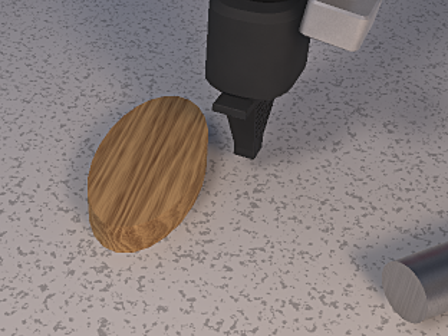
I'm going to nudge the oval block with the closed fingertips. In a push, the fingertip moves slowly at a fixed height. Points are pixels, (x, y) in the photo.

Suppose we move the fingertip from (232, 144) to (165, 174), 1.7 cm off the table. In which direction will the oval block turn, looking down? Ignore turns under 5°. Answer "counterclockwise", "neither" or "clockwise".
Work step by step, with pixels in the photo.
In the photo, it goes mostly left.
The center of mass is at (150, 165). Projected to the push's height, it's at (150, 159).
The push's line passes below the center of mass.
Pushing left, below the center of mass, turns it clockwise.
Answer: clockwise
